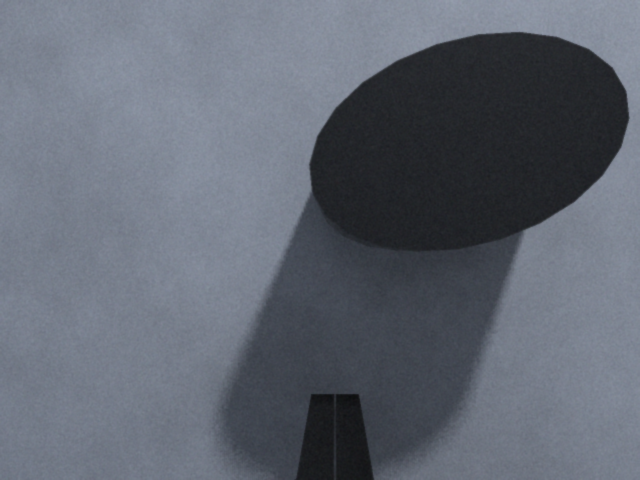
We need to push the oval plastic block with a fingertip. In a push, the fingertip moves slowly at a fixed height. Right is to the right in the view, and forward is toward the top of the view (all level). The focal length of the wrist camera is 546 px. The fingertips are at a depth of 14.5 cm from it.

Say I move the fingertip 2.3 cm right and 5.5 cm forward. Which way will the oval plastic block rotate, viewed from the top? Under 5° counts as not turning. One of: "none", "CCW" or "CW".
none

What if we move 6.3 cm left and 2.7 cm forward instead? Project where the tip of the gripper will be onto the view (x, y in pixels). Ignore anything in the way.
[100, 309]

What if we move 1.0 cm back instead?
[335, 452]

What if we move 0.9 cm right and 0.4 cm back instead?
[369, 429]
